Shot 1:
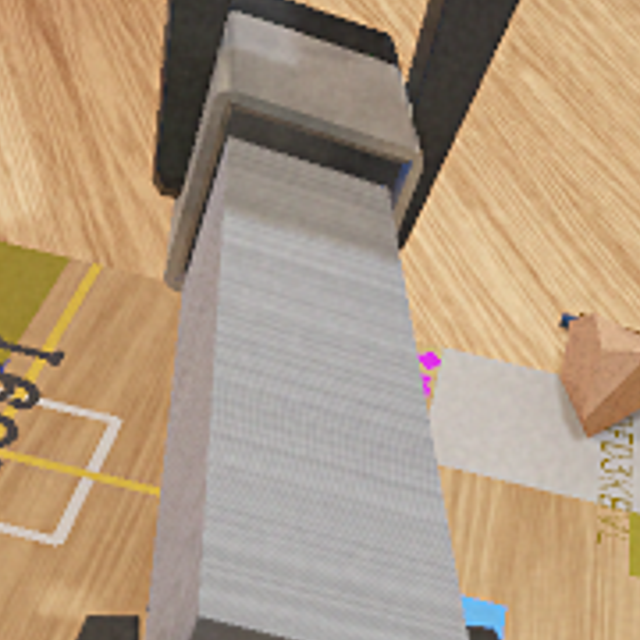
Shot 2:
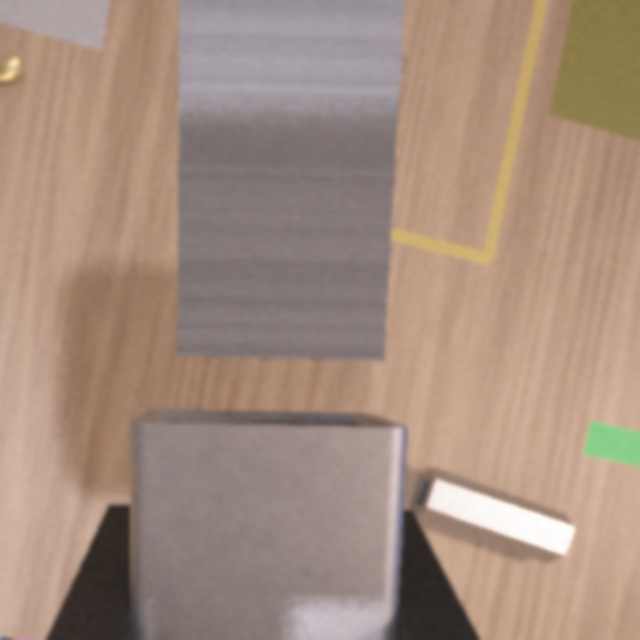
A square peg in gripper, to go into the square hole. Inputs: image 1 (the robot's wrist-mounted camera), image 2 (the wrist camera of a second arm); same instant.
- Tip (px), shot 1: (283, 239)
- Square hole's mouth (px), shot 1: (290, 222)
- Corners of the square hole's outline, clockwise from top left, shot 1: (231, 110), (403, 166), (343, 323), (182, 275)
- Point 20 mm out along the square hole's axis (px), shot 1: (292, 285)
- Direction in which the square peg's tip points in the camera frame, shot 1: [-0.01, -0.63, 0.78]
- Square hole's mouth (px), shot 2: (264, 417)
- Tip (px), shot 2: (275, 358)
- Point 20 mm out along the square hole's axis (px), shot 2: (269, 237)
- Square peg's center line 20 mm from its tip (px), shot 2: (281, 174)
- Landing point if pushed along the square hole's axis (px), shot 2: (273, 417)
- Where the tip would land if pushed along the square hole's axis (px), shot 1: (282, 219)
